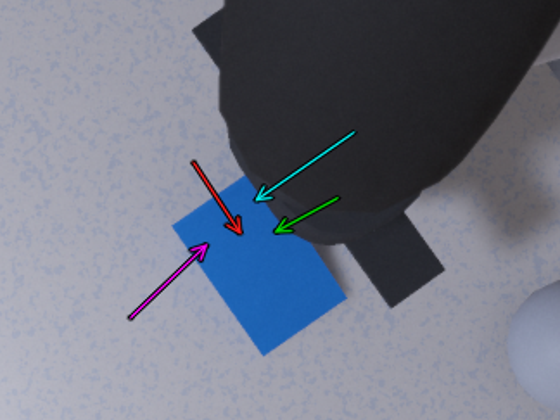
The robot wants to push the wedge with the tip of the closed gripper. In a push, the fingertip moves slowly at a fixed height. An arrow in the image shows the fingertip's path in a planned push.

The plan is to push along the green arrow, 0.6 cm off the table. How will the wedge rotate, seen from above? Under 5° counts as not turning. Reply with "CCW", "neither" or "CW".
neither
